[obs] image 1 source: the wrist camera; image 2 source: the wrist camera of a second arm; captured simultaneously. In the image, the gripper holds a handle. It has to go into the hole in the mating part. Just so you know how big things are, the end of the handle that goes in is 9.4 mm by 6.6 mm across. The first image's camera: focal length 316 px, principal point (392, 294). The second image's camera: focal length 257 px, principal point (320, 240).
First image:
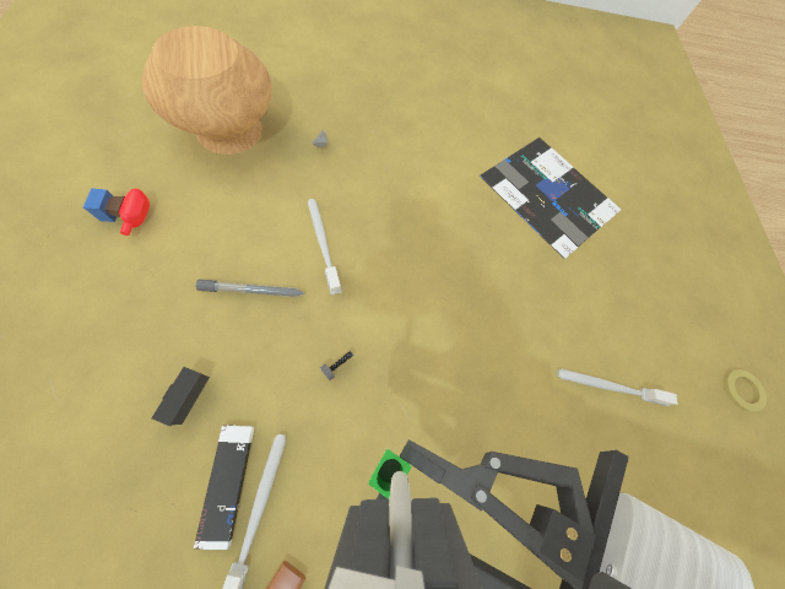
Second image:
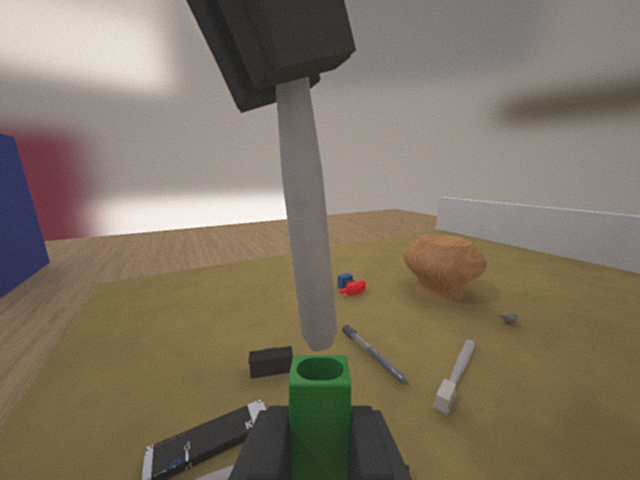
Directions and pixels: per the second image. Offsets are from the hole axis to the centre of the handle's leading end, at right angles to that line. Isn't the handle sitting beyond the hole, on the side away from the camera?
No
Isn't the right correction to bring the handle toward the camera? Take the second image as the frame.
No
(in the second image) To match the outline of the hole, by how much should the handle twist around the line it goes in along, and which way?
Clockwise, 22°.
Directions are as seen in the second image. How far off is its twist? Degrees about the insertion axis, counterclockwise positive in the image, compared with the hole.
+22
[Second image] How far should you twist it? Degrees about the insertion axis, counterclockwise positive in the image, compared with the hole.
-22
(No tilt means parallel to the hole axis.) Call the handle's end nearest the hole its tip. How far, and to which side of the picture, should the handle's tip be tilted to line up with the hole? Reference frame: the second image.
6° to the left
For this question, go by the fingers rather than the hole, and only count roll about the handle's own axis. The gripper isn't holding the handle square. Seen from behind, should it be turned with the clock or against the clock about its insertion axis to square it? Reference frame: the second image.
It should be turned against the clock.
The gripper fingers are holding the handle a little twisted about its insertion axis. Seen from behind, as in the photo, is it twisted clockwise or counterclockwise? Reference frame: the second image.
Clockwise
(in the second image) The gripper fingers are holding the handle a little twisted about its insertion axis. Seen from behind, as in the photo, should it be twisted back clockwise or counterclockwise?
Counterclockwise
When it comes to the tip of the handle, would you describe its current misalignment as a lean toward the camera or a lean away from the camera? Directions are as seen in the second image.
Away
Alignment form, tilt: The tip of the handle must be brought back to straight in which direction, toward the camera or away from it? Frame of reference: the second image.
The tip must be brought back 2° toward the camera.
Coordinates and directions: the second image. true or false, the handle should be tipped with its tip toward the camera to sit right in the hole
true
